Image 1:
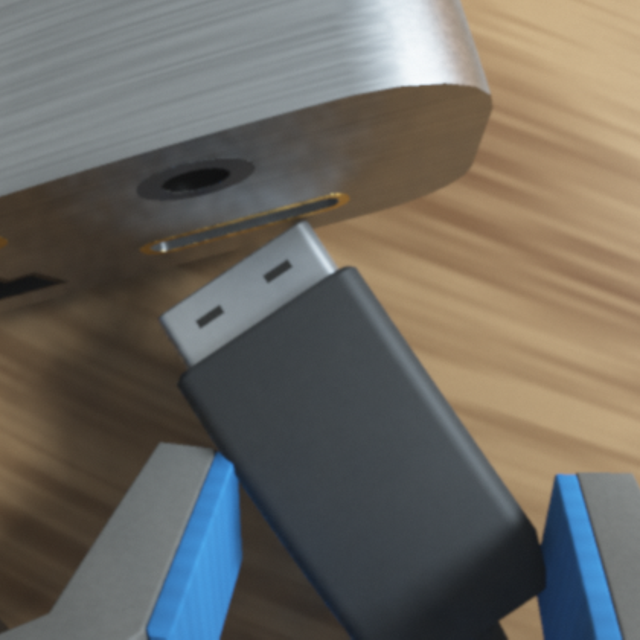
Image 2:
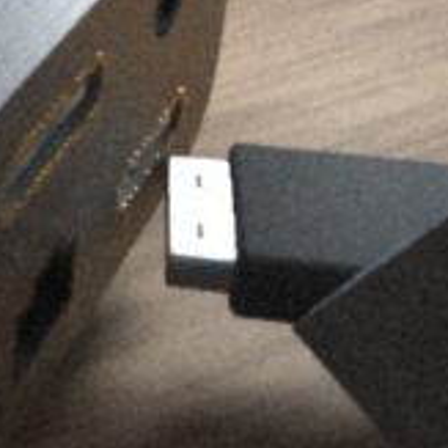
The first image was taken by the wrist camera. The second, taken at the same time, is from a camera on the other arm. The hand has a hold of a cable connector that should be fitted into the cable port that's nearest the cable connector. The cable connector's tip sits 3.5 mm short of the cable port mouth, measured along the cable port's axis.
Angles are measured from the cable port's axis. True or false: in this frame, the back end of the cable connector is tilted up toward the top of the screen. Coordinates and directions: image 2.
True

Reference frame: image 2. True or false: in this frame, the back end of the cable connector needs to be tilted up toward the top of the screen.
False

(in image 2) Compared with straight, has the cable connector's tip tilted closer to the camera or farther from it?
Closer to the camera.

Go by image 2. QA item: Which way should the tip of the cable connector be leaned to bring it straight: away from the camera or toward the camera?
The tip should be leaned 16° away from the camera.

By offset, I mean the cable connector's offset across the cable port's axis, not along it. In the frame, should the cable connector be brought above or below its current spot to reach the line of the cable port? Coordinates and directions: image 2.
Above

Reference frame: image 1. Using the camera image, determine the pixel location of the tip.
[231, 271]

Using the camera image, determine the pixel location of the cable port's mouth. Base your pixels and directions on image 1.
[244, 225]

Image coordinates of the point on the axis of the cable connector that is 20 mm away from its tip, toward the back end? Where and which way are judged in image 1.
[329, 420]

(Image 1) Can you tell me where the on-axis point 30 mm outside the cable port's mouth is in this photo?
[313, 502]

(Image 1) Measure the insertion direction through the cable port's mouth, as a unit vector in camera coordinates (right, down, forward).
[-0.25, -0.95, 0.17]

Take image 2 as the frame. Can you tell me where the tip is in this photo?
[166, 217]

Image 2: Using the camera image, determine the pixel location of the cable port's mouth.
[152, 151]

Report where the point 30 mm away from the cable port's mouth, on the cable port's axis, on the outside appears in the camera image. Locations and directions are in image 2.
[434, 233]

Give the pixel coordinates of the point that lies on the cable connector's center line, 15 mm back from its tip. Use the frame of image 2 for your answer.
[304, 233]

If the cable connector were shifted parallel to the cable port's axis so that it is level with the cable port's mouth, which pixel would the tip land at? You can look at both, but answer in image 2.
[137, 207]

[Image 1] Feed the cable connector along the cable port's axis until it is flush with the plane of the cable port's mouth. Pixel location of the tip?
[224, 241]

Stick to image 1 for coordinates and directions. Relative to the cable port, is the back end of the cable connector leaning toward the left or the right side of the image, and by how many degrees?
Toward the right side, 19 degrees

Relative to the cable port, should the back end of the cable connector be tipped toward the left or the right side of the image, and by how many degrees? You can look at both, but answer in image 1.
Toward the left side, 19 degrees
